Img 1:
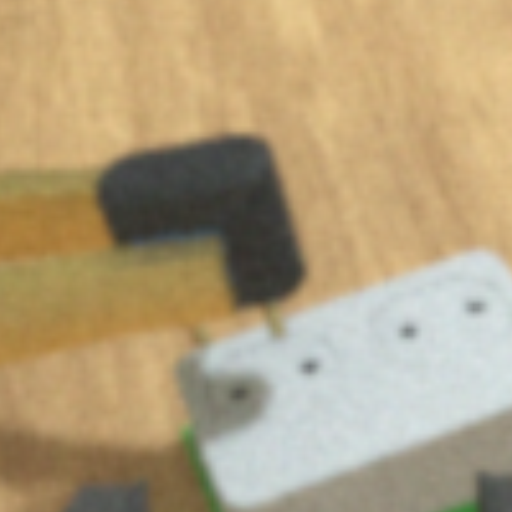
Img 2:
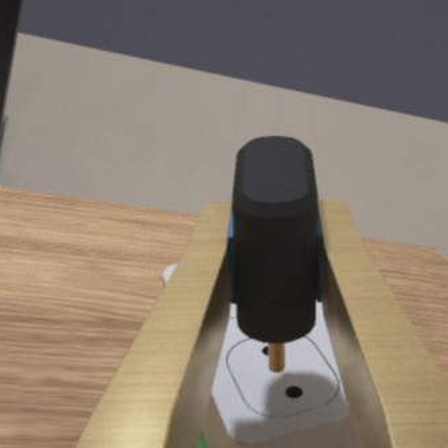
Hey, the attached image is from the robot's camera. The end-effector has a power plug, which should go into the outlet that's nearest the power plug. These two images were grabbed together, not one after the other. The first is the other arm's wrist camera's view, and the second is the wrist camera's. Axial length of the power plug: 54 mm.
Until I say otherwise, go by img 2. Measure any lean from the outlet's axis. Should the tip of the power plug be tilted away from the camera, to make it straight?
No
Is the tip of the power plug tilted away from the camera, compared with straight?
Yes
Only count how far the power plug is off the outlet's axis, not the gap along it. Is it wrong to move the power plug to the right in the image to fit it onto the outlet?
No
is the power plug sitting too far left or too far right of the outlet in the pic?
too far left
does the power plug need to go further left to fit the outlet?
no
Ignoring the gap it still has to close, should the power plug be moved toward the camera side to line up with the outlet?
No
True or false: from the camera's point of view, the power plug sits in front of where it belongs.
True
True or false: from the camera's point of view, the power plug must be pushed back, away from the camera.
True
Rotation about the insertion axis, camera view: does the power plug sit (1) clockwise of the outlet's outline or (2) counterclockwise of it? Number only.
1
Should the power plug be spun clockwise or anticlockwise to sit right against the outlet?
anticlockwise
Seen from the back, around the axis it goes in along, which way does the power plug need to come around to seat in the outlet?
Counterclockwise
